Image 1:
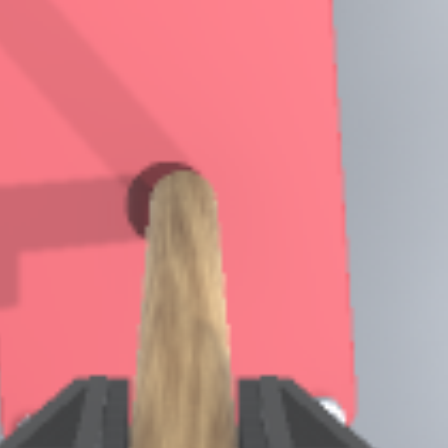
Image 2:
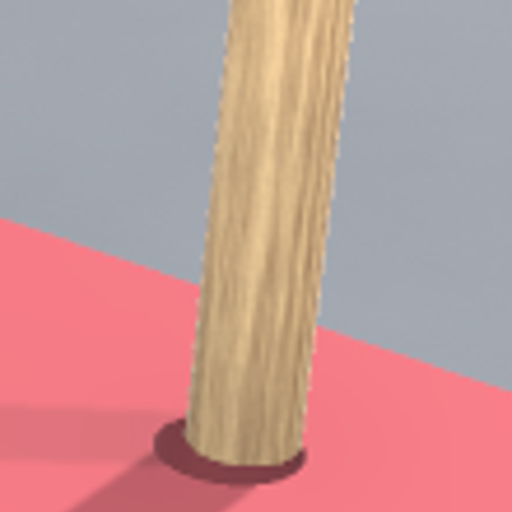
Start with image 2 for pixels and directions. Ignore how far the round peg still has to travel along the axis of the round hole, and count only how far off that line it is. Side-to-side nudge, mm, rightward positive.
-1.1 mm
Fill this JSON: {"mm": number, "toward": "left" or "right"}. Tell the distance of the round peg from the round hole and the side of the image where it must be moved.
{"mm": 1.1, "toward": "left"}
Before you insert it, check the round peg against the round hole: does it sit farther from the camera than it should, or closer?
Farther
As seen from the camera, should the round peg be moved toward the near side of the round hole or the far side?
near
